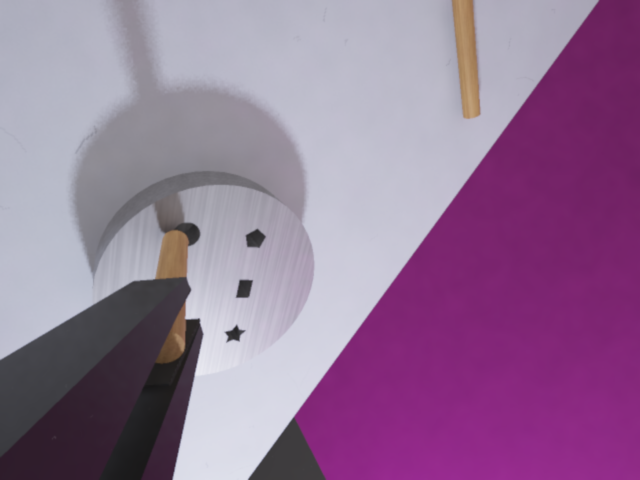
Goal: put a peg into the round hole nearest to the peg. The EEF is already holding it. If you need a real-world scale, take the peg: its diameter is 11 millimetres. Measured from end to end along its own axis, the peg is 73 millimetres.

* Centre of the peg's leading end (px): [175, 241]
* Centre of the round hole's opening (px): [186, 234]
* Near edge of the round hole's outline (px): [182, 223]
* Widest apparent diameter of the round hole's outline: 28 px
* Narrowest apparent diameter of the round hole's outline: 24 px
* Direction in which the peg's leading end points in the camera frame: [-0.29, -0.40, 0.87]
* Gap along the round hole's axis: 4.7 mm
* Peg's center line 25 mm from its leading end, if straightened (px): [184, 267]
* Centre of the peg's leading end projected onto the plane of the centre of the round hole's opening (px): [173, 237]
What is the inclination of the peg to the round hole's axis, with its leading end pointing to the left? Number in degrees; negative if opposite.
-9
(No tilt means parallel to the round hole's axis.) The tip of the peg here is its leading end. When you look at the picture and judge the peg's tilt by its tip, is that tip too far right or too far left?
The tip is too far right.
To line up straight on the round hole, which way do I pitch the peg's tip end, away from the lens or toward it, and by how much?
Toward the lens, 4°
